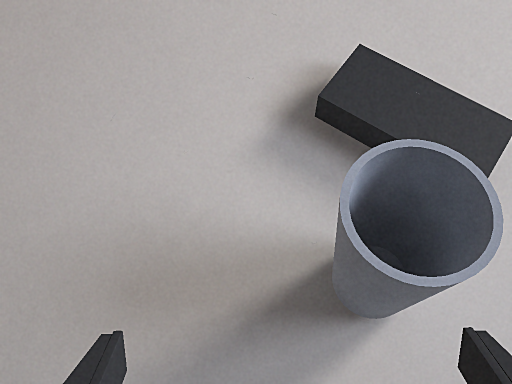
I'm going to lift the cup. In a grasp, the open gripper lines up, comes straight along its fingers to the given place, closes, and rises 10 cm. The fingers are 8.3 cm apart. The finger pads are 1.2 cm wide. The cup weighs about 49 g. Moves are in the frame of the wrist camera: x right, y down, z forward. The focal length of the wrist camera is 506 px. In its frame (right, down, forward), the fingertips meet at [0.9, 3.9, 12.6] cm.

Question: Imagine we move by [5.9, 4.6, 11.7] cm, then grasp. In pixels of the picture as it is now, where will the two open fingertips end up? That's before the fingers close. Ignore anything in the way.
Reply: [312, 369] and [485, 367]

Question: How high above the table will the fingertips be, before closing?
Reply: 1.0 cm

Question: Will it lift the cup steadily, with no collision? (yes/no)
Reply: no
